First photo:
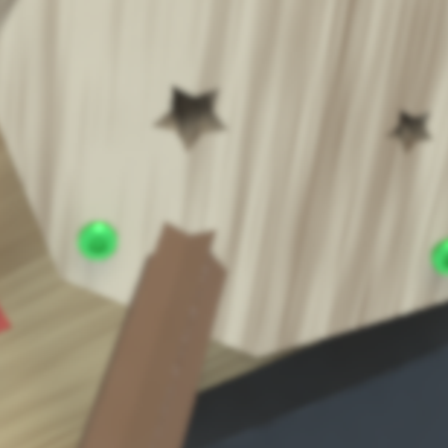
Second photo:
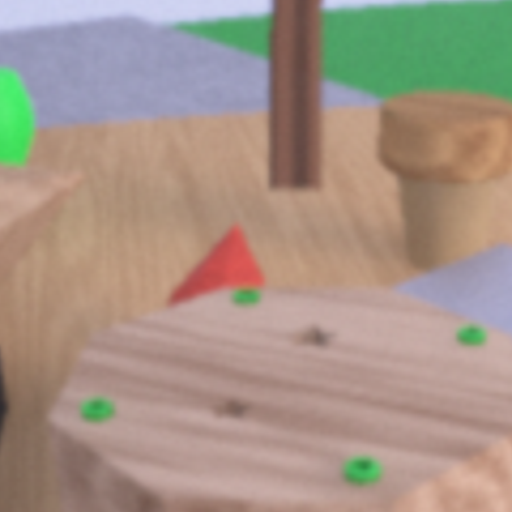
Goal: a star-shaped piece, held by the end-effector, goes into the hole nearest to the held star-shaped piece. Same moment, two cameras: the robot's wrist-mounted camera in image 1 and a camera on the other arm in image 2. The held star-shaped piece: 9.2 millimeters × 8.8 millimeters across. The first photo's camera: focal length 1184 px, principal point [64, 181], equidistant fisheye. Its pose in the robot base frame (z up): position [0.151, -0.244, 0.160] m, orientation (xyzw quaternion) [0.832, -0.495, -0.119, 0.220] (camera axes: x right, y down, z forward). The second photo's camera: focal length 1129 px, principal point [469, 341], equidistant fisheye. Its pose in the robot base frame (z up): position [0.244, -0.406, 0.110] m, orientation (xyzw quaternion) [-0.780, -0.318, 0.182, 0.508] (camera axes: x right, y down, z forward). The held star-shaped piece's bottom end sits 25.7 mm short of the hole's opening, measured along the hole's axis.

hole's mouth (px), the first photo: [191, 116]
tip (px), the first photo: [187, 253]
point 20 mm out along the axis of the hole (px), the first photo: [212, 194]
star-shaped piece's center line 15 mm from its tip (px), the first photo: [159, 344]
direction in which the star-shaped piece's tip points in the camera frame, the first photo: [0.27, -0.55, 0.79]
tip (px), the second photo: [293, 190]
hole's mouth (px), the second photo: [310, 337]
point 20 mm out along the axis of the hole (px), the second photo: [309, 229]
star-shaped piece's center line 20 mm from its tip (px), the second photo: [294, 74]
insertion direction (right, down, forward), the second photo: [-0.04, 0.91, 0.42]
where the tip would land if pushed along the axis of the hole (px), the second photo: [296, 327]
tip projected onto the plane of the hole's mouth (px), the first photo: [165, 145]
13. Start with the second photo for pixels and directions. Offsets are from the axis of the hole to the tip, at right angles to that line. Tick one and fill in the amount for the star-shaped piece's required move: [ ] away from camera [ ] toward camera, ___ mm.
Toward camera, 4 mm
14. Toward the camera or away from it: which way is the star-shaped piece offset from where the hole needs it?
Away
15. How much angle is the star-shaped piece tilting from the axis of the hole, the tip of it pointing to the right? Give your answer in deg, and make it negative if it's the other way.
-1
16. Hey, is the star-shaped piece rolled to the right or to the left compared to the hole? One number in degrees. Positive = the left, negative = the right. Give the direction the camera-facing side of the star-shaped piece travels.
-3
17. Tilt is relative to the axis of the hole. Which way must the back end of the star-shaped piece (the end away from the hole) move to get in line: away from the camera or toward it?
Toward it
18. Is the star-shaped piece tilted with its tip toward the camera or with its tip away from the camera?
It's tilted 18° with its tip toward the camera.
